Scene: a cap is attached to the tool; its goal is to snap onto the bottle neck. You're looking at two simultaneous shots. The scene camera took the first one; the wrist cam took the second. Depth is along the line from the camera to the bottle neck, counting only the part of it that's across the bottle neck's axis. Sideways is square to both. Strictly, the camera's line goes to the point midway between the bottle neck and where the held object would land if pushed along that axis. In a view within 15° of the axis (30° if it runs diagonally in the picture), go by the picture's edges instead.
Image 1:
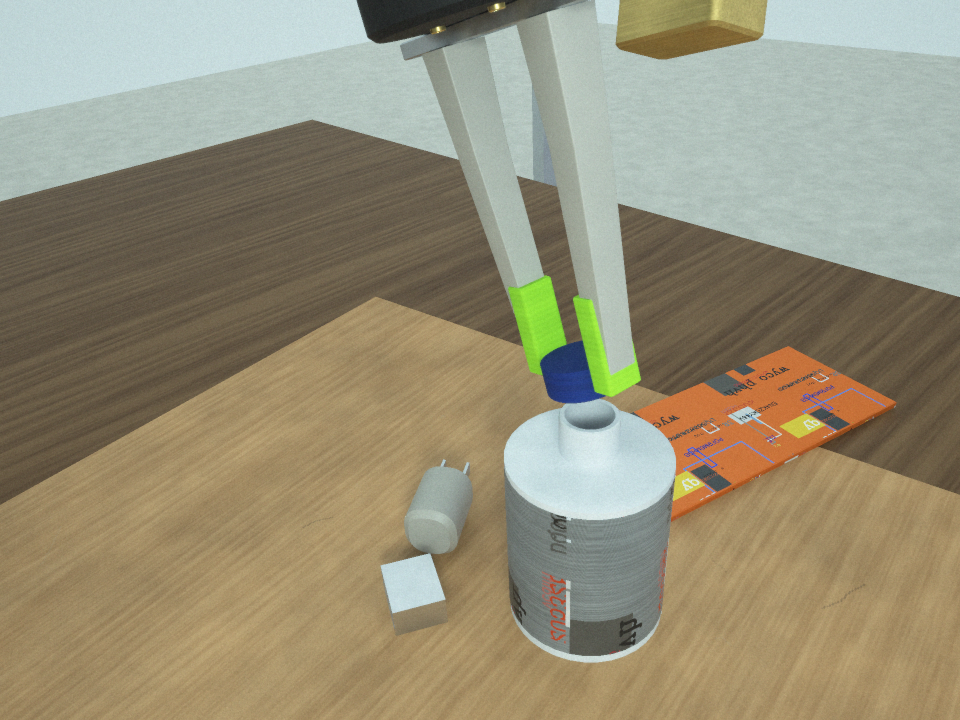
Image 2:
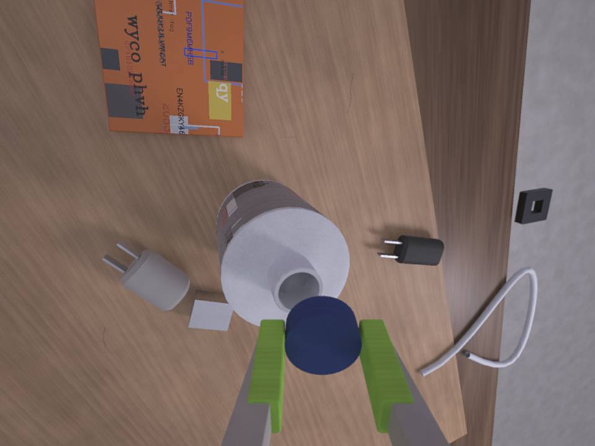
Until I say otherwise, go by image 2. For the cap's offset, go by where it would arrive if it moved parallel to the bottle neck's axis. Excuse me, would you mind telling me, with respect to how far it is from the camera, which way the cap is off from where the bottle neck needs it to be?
Too far from the camera

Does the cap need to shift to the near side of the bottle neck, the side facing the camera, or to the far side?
near

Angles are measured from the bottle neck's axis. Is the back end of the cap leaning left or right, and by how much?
Left, 16°

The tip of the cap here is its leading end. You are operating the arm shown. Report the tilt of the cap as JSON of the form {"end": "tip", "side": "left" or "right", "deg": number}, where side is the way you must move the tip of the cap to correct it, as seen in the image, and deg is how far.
{"end": "tip", "side": "left", "deg": 16}

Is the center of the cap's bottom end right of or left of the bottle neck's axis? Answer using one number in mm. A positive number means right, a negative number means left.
1.3

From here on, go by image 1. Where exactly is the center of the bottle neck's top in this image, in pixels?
[589, 414]

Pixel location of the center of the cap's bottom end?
[586, 385]

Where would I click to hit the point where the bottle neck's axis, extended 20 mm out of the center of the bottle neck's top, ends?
[591, 369]

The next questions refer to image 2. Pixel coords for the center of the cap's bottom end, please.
[320, 324]

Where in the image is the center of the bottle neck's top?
[299, 291]

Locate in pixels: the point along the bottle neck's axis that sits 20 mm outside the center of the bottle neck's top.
[313, 317]

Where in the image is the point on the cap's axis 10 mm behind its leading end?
[322, 343]

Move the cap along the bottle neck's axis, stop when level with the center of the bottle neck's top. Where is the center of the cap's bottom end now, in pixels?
[307, 301]

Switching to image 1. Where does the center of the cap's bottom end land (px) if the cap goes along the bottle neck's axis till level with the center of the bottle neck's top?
[585, 424]
